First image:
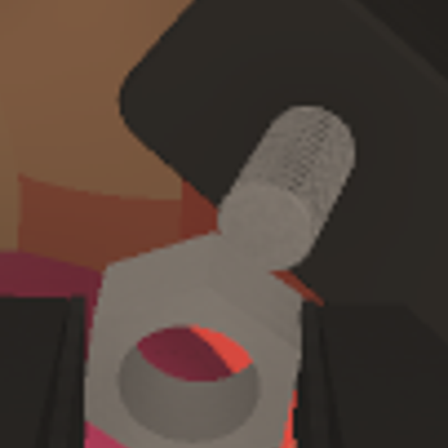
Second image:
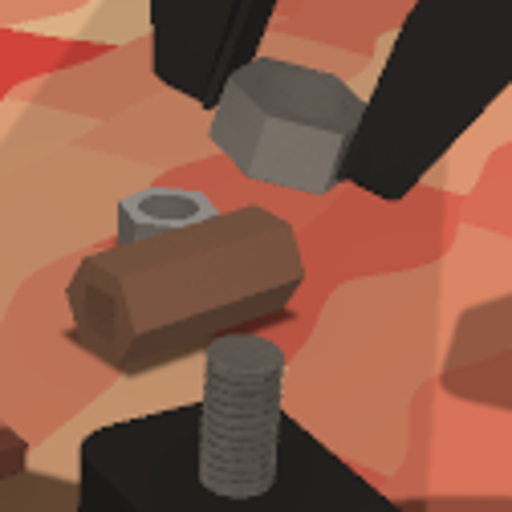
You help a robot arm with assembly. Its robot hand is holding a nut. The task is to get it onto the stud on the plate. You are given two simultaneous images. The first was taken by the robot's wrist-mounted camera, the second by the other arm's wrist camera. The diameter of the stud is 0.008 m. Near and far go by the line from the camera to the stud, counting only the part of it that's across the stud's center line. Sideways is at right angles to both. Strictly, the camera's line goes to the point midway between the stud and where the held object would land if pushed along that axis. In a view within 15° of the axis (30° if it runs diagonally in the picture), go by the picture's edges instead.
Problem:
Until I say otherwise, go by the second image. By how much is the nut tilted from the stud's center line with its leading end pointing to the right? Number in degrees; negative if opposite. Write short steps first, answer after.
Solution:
Leading end at (281, 155)
10 mm back along its center line: (312, 64)
If it were straight, that would be at (289, 58)
The difference has a component of 23.8 px to the right
At about 10.65 px/mm, that's 23.8 / 10.65 = 2.2 mm
Its back end leans asin(2.2 / 10) = 13° that way, so its leading end points to the left
So: -13
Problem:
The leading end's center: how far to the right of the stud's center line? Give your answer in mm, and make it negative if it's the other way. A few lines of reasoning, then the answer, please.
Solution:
Leading end at (281, 155), stud at (245, 351)
Gap along the axis ≈ 20.0 mm
Pushed straight on, it lands at (267, 338)
Its miss has a component of 20.6 px to the right
Scale that way ≈ 9.98 px/mm
Offset = 20.6 / 9.98 = 2.1 mm
So: 2.1
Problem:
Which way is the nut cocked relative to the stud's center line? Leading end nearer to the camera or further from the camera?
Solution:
Further
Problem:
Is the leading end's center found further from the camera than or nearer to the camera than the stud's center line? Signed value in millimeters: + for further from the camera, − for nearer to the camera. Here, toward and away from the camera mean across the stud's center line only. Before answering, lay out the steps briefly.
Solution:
The second image: leading end at (281, 155), stud at (245, 351)
The first image: leading end at (197, 326), stud at (264, 229)
Let g be the gap along the axis, d the offset away from the second image's camera, and s the offset to the right in the second image
s ≈ 2.1 mm
In the second image it looks 19.1 mm out along the axis: 0.88 g + 0.48 d = 19.1
In the first image it looks 7.7 mm out along the axis: 0.54 g - 0.62 d - 0.56 s = 7.7
Solving: g = 20.0 mm, d = 3.1 mm
So: 3.1
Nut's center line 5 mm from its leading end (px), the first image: (191, 369)
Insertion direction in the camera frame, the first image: [0.35, -0.37, 0.86]
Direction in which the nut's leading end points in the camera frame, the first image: [0.12, -0.39, 0.91]
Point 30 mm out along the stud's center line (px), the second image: (266, 68)
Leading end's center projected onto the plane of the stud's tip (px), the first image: (278, 189)
